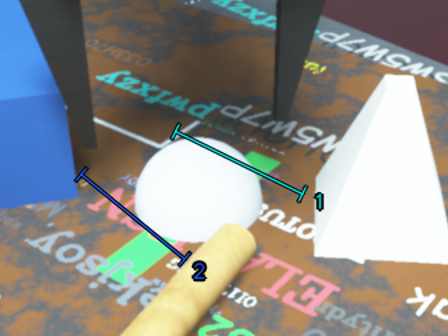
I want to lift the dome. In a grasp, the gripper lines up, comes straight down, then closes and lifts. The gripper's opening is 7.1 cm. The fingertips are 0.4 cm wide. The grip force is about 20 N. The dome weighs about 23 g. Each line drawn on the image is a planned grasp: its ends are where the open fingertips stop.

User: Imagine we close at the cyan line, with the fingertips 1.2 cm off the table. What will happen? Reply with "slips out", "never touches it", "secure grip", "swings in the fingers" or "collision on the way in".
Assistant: slips out
